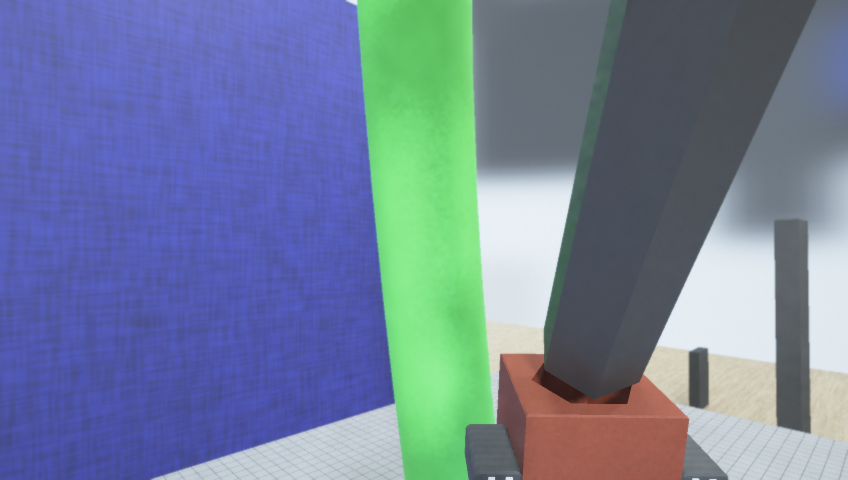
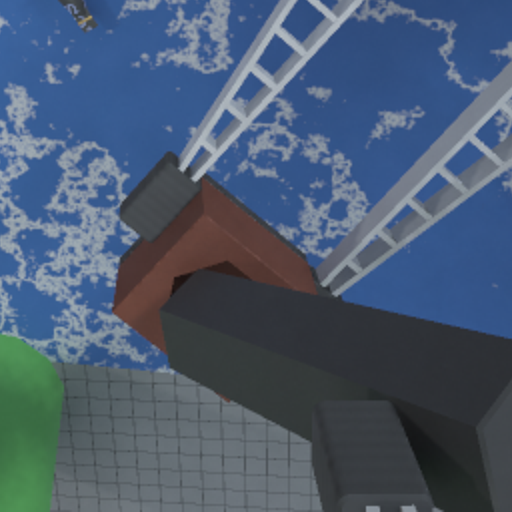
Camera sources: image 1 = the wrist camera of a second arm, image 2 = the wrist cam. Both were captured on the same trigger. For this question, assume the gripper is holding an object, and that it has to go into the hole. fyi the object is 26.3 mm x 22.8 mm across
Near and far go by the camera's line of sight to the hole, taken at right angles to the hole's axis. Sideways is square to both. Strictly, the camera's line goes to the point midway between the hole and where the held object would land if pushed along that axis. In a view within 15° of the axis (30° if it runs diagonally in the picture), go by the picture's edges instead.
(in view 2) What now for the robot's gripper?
Swing the object's tail end 23° to the left and 20° away from the viewer, pivoting on its tip. Turn it 18° clockwise, as seen from its tail end. Shift the object 2.0 mm to the right. Then slide it straight in.
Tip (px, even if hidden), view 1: (588, 355)
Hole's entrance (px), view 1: (582, 380)
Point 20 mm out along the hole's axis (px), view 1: (588, 306)
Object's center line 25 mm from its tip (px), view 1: (609, 288)
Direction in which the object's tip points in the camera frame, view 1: [0.04, 0.77, 0.64]
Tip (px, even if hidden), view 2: (208, 325)
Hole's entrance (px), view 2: (216, 311)
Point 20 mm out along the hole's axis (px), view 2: (220, 357)
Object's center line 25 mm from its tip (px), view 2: (256, 342)
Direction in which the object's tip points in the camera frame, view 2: [-0.36, 0.15, 0.92]
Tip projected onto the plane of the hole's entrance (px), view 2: (208, 311)
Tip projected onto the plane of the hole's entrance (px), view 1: (586, 378)
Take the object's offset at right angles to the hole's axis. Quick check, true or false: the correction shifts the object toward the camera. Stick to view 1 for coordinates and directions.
True
